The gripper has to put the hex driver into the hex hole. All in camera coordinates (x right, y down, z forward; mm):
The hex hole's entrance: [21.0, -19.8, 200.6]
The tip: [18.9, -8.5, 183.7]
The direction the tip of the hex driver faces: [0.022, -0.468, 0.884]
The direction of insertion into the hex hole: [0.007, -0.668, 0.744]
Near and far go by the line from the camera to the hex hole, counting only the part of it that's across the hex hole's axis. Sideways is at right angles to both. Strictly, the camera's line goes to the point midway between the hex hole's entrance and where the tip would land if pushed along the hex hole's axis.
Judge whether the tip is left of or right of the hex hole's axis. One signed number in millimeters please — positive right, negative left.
-1.5
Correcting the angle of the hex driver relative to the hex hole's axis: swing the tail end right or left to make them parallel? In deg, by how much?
left, 1 degree
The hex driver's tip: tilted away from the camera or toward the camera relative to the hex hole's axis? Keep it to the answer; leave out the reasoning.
away
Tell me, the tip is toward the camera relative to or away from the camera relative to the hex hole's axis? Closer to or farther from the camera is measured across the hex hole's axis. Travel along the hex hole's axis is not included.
toward
